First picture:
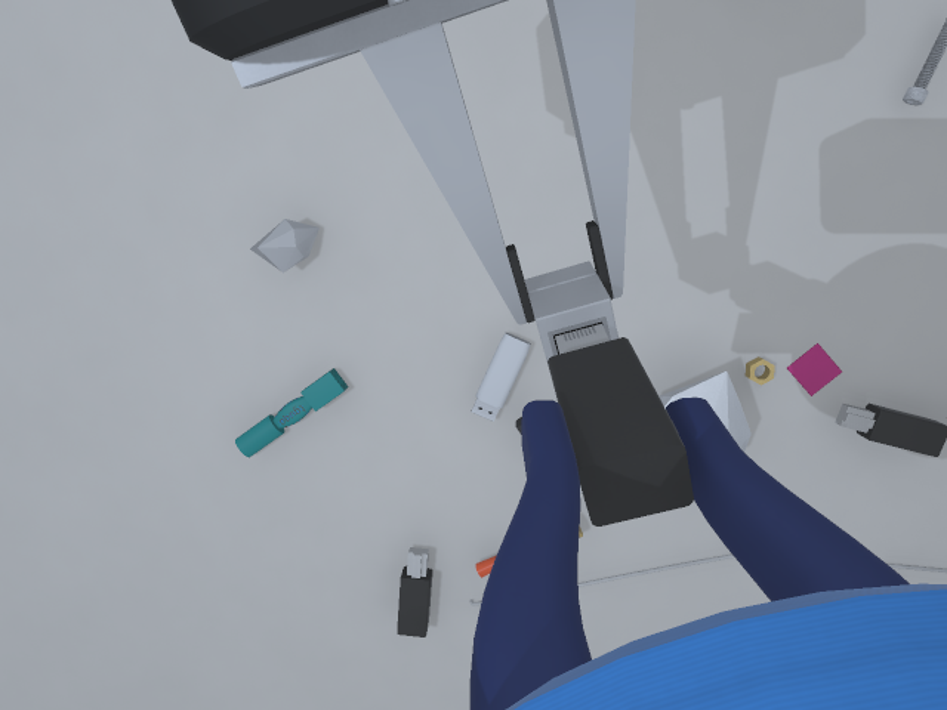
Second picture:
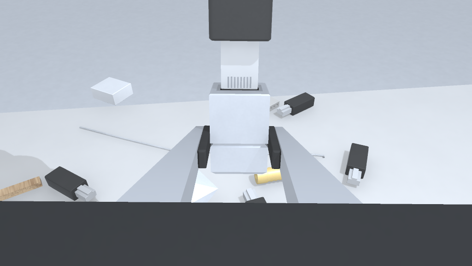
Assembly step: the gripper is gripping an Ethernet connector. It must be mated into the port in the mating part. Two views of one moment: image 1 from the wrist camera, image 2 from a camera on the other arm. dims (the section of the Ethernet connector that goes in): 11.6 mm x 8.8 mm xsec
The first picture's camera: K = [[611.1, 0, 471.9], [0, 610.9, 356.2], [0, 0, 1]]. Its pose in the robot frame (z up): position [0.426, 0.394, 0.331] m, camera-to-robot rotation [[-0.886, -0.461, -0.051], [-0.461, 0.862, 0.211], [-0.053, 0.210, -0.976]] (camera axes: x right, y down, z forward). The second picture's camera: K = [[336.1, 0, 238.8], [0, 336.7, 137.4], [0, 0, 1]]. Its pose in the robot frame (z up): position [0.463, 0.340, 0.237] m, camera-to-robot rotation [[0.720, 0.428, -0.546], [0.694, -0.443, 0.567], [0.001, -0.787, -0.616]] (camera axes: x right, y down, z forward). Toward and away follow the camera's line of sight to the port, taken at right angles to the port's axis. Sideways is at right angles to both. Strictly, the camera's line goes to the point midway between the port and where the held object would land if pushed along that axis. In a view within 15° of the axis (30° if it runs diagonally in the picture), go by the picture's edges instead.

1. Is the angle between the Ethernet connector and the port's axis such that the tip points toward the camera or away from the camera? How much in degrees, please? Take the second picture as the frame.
0.1° toward
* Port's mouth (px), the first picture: (580, 341)
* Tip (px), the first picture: (580, 341)
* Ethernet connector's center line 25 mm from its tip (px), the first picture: (602, 396)
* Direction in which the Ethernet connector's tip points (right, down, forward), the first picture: [-0.02, -0.48, 0.87]
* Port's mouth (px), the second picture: (239, 87)
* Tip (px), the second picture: (239, 87)
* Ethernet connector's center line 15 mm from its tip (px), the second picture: (239, 39)
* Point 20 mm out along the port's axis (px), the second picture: (240, 22)
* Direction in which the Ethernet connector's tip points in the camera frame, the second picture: [-0.01, 0.94, 0.35]
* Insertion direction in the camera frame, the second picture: [-0.01, 0.94, 0.35]
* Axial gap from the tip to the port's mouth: 0 mm
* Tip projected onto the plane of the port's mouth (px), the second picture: (239, 87)
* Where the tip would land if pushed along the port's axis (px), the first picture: (580, 340)
